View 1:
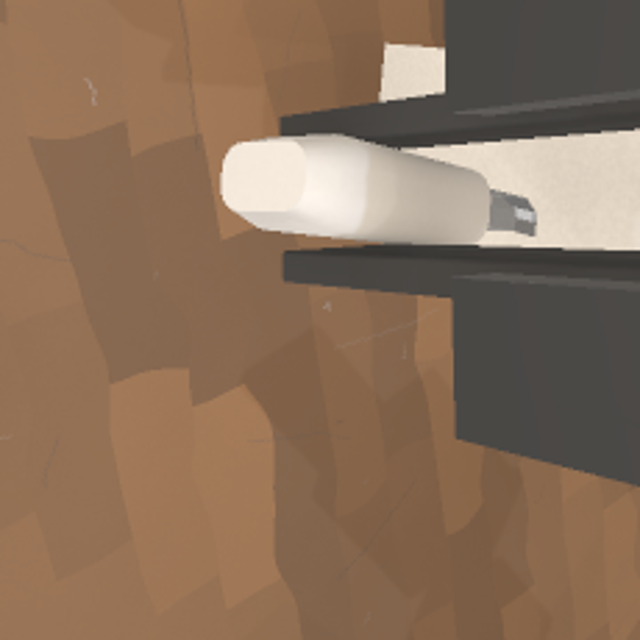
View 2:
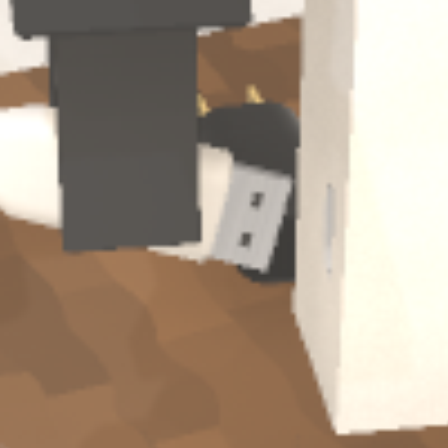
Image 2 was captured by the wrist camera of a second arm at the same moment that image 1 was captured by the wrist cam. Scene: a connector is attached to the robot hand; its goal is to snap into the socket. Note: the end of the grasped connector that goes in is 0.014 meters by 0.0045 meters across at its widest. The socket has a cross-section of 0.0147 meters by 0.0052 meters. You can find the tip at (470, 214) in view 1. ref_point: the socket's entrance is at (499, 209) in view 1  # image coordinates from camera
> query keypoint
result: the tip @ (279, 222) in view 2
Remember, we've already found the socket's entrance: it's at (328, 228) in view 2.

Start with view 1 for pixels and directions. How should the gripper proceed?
Tilt the connector's rear end 6.2° toward the bottom of the picture and 16.7° to the far side, pivoting on its tip. Turn it 11.2° clockwise, as seen from its rear end. Shift the connector 0.5 mm toward the top of the picture and 1.7 mm to the far side. Then guide it straight in.
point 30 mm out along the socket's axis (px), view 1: (332, 215)
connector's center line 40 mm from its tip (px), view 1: (285, 180)
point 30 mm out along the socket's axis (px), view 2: (124, 243)
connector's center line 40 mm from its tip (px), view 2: (9, 156)
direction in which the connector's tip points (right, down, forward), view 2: [0.97, 0.24, 0.09]
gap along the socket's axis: 7.4 mm
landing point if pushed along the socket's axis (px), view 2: (329, 218)
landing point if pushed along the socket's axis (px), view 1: (507, 212)

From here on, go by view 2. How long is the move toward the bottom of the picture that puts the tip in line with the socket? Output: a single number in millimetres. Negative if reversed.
1.4

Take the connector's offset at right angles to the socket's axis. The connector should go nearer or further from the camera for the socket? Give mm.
Further, 1.1 mm.
